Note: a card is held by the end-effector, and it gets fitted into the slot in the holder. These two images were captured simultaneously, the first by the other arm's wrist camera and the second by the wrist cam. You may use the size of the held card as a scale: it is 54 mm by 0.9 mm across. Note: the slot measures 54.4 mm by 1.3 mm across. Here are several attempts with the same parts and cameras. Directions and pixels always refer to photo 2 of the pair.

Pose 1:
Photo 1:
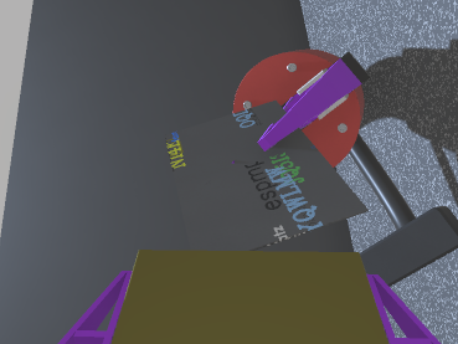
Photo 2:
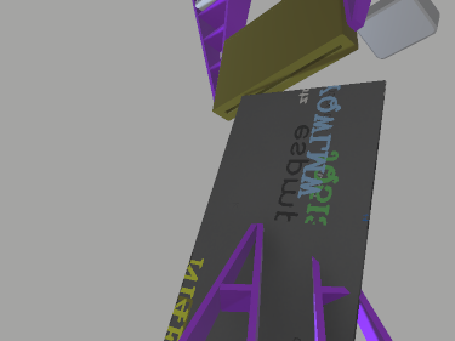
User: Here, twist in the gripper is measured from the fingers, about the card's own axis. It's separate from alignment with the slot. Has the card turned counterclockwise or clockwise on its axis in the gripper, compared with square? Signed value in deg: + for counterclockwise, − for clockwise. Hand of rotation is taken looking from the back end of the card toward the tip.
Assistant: 32
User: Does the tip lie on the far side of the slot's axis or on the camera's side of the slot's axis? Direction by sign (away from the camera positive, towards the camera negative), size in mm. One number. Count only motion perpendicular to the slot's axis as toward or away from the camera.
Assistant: -5.5
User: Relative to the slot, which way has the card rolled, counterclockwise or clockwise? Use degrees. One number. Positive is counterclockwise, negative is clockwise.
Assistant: -12
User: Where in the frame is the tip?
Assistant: (306, 89)
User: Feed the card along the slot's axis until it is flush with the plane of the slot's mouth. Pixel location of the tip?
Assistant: (306, 73)

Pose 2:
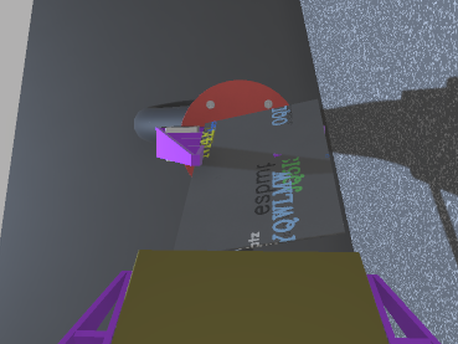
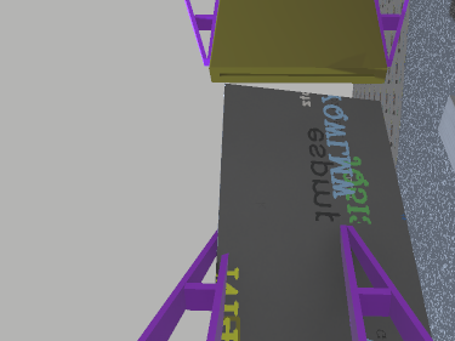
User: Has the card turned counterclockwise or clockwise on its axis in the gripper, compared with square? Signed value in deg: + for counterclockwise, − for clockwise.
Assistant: -15
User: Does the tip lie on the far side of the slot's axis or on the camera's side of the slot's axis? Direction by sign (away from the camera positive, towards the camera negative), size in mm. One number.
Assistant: -2.2
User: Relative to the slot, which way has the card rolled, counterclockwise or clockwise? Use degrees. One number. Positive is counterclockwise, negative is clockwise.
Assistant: -15
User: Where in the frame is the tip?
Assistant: (304, 92)
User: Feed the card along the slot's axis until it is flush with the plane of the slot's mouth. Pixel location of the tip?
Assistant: (304, 71)

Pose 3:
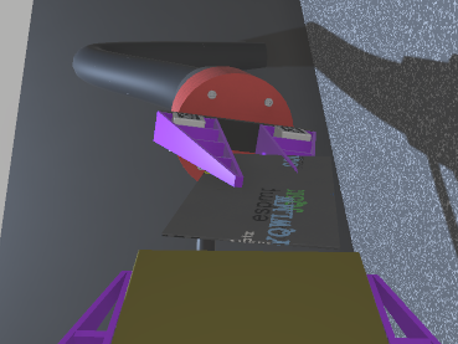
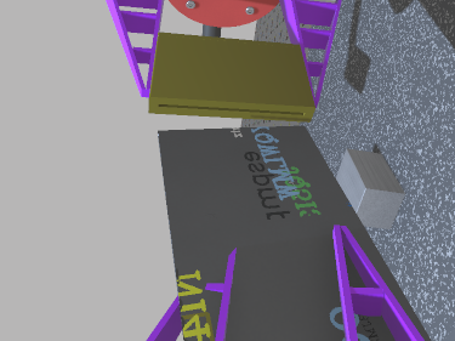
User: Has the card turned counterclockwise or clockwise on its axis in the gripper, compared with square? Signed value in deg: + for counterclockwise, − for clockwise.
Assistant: -11
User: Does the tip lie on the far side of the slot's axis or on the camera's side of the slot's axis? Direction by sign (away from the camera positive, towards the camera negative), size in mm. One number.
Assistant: 0.0
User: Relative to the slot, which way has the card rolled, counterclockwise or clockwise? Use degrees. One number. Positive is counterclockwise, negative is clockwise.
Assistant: -1
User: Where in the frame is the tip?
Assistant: (234, 128)
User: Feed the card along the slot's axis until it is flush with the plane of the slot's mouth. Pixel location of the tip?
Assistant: (233, 110)

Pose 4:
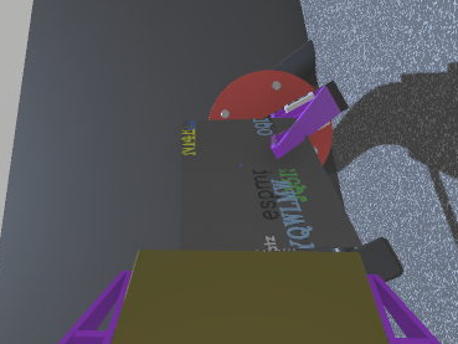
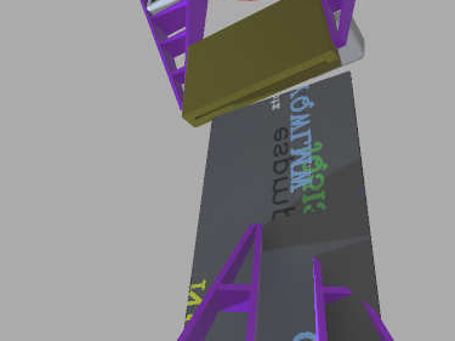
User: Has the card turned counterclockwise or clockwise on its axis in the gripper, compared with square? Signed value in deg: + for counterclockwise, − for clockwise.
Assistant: 30
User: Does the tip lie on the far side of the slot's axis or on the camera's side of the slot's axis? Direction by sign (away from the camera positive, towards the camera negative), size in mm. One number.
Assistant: -4.1
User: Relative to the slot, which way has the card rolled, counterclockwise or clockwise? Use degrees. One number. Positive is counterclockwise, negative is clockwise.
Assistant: 2
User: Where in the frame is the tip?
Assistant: (276, 96)
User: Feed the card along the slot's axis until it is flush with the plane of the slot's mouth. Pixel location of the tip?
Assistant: (275, 82)

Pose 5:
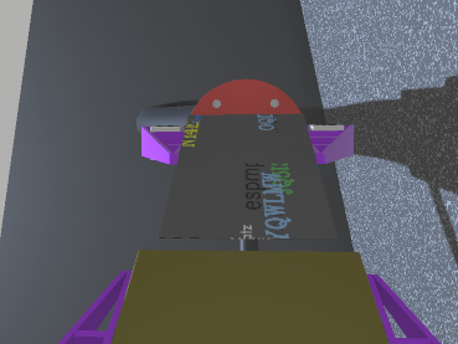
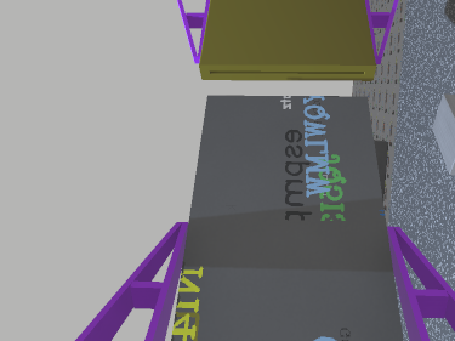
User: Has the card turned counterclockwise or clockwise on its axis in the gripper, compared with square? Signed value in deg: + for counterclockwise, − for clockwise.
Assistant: 0
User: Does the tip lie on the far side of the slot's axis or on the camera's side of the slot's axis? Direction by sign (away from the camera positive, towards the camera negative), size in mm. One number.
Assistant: 0.0
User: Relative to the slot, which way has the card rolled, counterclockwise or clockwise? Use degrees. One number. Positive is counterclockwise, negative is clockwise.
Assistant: 0
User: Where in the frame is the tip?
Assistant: (286, 96)
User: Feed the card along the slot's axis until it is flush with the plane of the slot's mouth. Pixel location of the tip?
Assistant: (286, 73)

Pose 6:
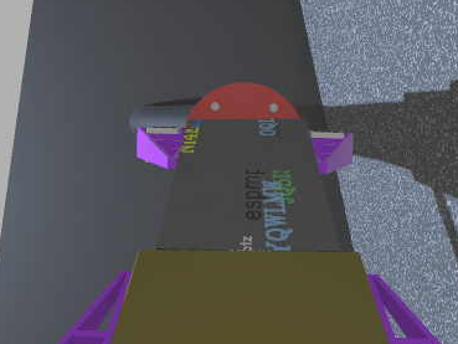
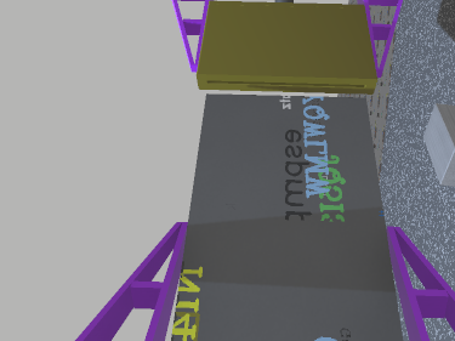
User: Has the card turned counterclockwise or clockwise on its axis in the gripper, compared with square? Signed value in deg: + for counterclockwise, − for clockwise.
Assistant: -2
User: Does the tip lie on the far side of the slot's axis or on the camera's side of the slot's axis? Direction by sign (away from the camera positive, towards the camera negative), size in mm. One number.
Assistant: 0.0
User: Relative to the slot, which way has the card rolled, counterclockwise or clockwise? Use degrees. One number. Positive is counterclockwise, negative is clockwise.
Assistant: 0
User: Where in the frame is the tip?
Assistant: (285, 96)
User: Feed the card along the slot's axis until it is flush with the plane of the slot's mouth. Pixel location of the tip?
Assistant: (285, 84)
